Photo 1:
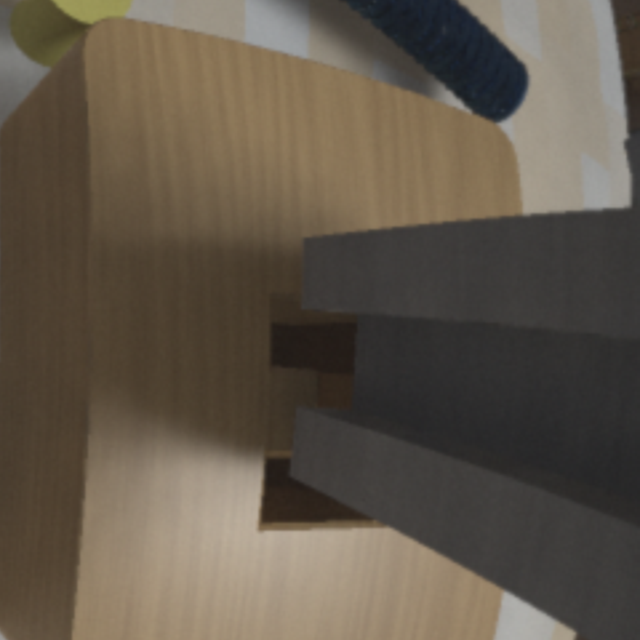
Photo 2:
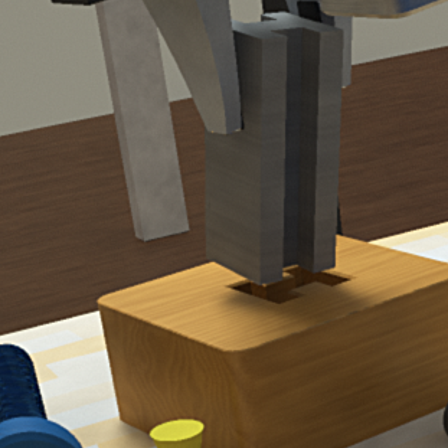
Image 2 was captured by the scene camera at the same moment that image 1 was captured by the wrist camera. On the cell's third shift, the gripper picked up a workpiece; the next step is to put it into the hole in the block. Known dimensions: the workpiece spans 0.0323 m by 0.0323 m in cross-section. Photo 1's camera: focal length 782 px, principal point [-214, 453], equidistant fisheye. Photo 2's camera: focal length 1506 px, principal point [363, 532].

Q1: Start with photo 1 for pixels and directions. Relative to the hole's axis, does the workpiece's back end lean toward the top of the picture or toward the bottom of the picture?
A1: down
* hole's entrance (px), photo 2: [290, 282]
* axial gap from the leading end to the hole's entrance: 9.2 mm

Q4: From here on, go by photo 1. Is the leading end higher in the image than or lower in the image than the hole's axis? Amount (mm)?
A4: 7.9 mm higher

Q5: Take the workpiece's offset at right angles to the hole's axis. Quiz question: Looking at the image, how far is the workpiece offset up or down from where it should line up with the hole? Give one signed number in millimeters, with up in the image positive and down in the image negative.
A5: +7.9 mm
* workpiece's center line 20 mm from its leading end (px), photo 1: [477, 381]
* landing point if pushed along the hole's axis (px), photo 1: [351, 363]
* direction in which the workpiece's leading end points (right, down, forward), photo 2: [-0.04, 0.87, 0.49]
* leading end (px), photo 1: [390, 364]
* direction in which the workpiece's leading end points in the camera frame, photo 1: [0.14, -0.19, 0.97]
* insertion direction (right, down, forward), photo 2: [0.10, 0.89, 0.45]
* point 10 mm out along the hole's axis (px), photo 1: [394, 421]
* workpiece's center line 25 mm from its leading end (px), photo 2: [271, 192]
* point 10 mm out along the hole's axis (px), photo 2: [287, 254]
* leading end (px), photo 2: [270, 263]
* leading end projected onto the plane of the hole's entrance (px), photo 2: [273, 288]

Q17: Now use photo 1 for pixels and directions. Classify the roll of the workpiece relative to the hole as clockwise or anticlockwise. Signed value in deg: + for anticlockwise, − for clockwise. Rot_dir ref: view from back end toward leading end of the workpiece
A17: 1

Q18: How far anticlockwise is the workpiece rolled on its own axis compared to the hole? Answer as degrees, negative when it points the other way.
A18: 1
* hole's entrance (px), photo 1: [352, 416]

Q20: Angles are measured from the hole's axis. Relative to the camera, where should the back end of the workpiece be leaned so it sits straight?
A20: Away from the camera

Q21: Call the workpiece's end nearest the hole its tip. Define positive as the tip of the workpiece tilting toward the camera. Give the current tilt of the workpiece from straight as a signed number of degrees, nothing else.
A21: -8
